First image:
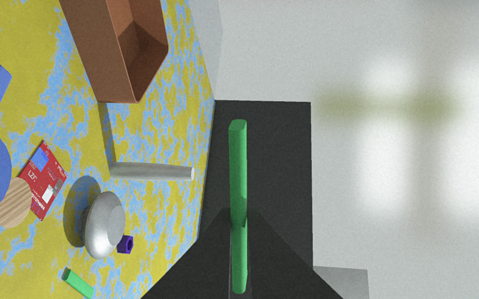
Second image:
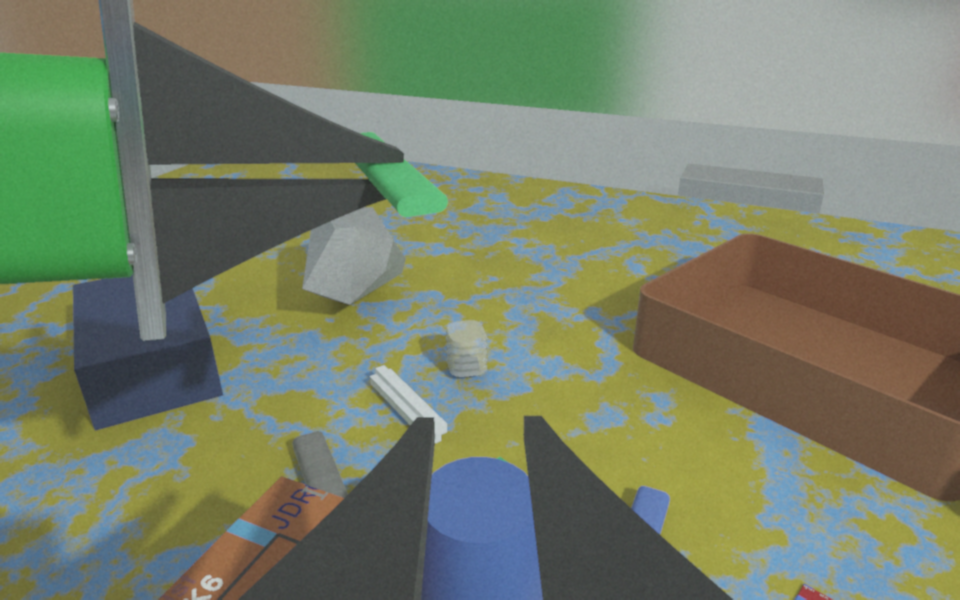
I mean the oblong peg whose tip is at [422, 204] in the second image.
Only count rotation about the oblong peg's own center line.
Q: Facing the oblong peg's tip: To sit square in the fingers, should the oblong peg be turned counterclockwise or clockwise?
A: clockwise

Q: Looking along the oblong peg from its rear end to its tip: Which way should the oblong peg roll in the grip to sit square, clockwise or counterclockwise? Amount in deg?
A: 7° counterclockwise

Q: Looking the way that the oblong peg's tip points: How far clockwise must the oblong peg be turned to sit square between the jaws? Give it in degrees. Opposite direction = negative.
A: -7
